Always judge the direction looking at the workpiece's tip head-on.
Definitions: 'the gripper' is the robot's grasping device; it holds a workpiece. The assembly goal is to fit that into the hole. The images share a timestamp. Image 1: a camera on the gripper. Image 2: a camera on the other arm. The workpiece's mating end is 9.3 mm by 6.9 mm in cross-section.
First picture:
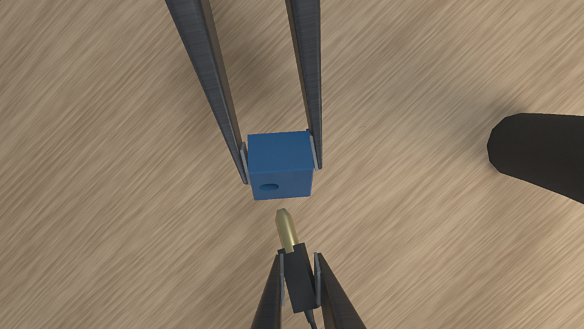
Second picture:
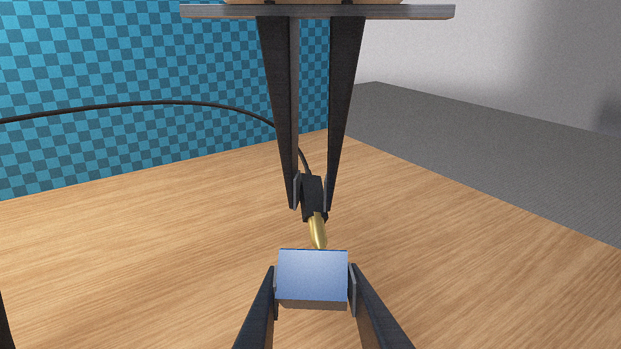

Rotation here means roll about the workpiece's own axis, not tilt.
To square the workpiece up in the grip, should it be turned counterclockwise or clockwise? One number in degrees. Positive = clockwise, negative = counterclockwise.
-24
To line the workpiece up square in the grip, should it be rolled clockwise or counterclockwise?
Counterclockwise
